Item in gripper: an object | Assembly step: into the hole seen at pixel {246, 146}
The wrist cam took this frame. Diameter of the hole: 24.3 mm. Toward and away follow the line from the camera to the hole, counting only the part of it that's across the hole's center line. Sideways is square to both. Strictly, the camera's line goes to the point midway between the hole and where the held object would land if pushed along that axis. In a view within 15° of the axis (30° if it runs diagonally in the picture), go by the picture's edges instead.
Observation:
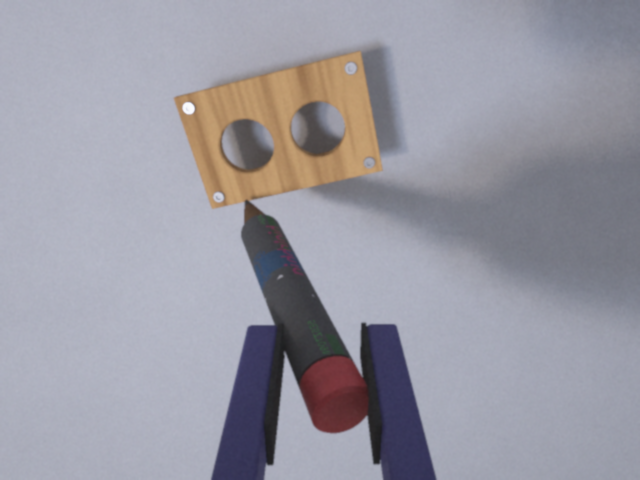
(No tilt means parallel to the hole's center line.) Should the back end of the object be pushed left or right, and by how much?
Left, 20°

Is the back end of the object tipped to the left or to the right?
right

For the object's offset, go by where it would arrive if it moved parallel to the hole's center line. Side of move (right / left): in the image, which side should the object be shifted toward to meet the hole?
Left

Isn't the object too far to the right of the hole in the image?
Yes

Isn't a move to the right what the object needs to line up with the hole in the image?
No

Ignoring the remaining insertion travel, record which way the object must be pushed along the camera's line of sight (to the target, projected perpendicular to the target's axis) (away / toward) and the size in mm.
Toward, 21.4 mm
